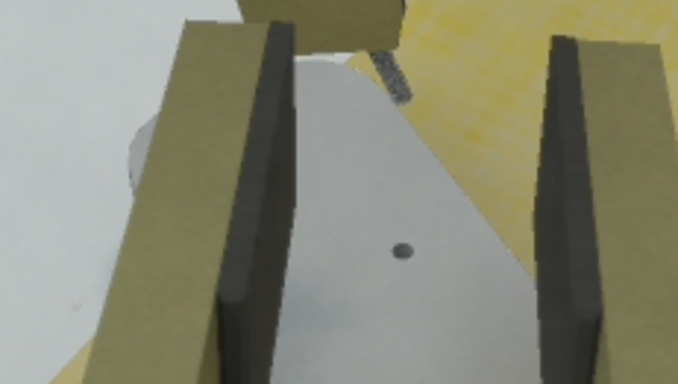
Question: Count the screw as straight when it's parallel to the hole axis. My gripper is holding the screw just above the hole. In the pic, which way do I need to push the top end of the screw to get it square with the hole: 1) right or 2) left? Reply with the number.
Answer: 1
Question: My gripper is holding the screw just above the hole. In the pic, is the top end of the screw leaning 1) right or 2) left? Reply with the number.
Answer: 2
